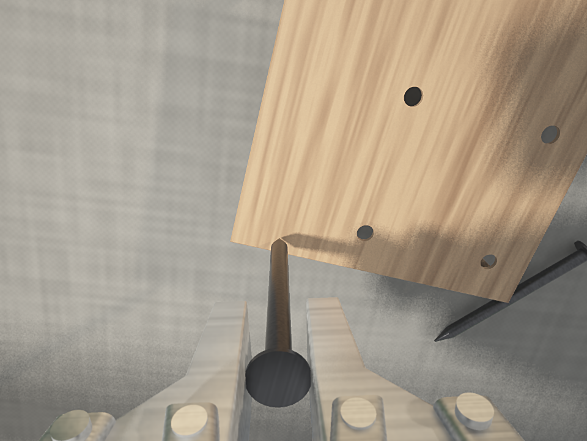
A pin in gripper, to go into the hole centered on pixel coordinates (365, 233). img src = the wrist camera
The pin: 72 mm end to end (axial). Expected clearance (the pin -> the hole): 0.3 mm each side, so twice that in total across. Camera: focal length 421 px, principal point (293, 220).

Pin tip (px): (279, 239)
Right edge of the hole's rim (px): (373, 231)
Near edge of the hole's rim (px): (363, 225)
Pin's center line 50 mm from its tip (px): (278, 316)
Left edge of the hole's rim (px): (356, 235)
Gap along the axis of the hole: 1.8 mm
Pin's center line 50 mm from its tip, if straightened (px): (278, 331)
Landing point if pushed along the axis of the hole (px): (279, 237)
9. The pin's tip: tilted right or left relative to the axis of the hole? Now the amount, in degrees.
Left, 1.1 deg
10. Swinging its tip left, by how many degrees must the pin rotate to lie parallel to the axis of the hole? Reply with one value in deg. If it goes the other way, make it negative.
-1.1
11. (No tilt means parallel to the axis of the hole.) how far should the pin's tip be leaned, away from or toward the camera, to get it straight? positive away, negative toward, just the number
-4.6°
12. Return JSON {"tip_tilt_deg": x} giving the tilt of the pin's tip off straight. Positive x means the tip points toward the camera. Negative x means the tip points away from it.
{"tip_tilt_deg": -4.6}
